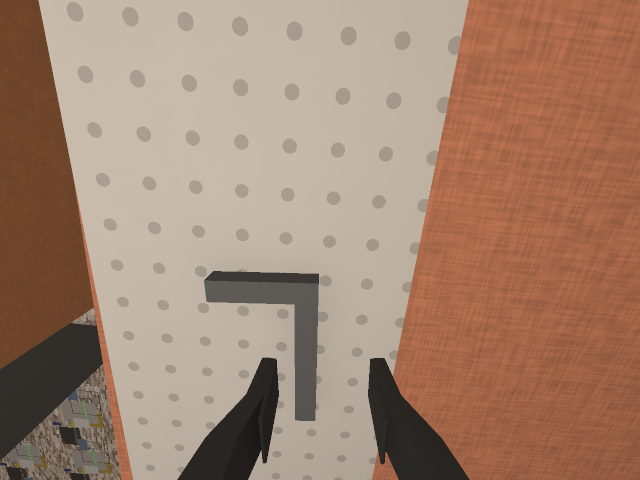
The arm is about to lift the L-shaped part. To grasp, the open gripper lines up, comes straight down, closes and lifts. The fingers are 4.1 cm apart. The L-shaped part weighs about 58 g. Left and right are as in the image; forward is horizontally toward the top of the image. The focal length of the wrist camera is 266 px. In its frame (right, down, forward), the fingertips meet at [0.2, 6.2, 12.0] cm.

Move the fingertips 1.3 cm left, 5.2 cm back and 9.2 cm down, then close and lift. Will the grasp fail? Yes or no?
No
